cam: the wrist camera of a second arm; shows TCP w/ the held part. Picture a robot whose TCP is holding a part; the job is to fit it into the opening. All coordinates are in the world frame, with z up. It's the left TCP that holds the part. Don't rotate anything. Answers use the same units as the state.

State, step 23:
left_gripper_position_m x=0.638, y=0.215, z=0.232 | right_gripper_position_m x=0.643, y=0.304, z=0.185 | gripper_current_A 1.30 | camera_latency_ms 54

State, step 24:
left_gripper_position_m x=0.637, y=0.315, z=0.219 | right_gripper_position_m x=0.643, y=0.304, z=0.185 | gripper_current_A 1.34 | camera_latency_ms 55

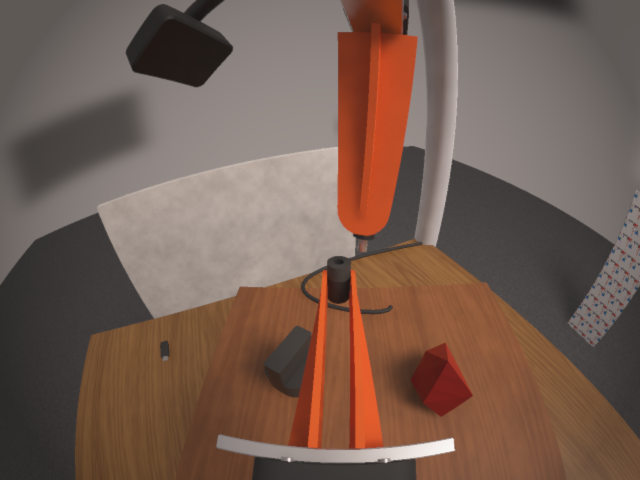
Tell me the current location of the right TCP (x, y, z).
x=0.643, y=0.304, z=0.185
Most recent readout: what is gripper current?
1.34 A
